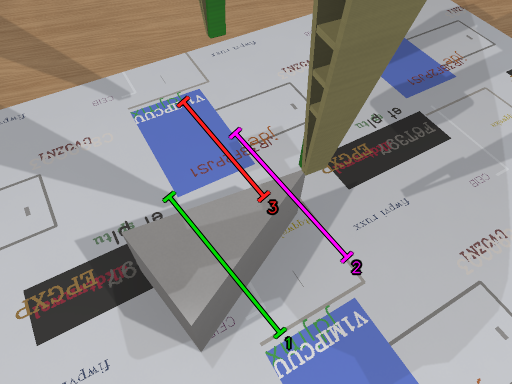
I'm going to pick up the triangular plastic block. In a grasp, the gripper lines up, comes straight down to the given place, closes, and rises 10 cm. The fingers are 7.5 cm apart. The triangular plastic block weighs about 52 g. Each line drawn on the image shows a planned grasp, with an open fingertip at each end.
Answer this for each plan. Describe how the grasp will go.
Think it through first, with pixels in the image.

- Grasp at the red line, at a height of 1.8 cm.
Open fingertips: [183, 101] and [263, 196]
Way in: a finger hits the triangular plastic block at [264, 183].
Answer: A finger hits the triangular plastic block on the way in.
